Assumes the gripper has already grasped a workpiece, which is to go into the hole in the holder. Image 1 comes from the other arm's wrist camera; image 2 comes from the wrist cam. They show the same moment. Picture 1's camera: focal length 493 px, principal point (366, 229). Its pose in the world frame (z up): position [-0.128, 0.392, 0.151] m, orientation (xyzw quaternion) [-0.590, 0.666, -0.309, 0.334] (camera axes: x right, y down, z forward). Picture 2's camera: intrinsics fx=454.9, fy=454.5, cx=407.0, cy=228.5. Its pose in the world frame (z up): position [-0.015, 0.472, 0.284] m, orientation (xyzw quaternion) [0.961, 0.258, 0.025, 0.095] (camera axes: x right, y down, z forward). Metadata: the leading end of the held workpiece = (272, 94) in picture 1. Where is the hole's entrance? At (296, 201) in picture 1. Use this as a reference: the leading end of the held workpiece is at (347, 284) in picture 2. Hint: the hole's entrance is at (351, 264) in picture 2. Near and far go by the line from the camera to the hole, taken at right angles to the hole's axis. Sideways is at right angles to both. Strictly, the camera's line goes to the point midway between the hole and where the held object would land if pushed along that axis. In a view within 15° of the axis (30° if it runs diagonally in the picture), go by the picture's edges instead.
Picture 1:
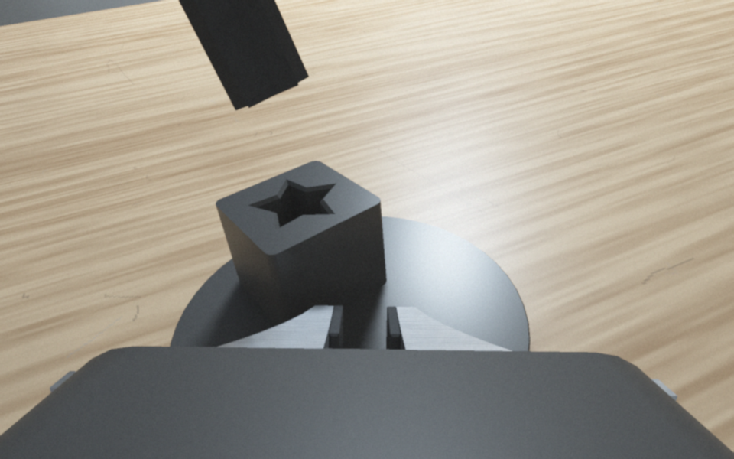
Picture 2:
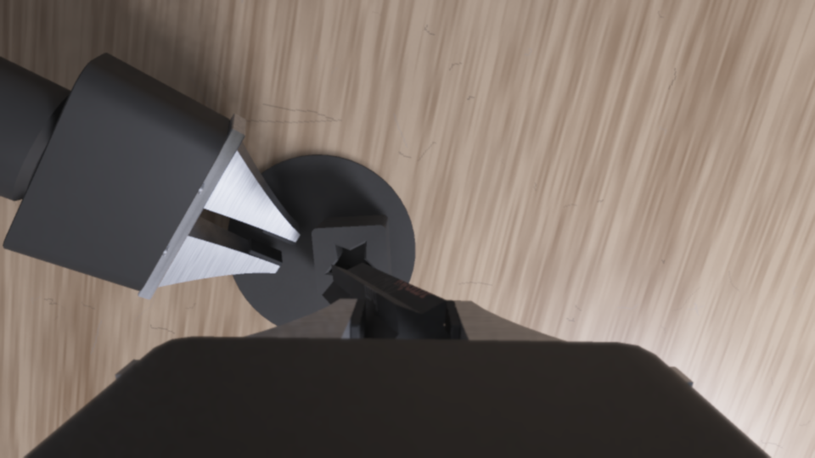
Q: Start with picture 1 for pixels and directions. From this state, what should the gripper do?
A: Swing the workpiece's tail end 15° right and 16° towards the camera, pivoting on its tip. Roll it 4° counterclockwise, as seen from its tail end. Shift the workpiece 0.6 mm right and 2.1 mm towards the camera. Then slide it straight in.
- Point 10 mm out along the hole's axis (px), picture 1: (290, 170)
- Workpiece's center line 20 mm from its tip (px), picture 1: (233, 13)
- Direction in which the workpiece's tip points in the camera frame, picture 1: [0.39, 0.84, 0.37]
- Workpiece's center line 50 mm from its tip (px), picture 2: (382, 310)
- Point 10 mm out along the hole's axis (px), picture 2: (348, 270)
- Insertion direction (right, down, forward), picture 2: [0.00, -0.19, 0.98]
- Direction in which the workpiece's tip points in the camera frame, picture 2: [-0.34, -0.04, 0.94]
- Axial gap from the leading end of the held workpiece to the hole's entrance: 30.5 mm
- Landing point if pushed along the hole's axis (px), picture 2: (355, 264)
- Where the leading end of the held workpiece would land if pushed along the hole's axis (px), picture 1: (293, 197)
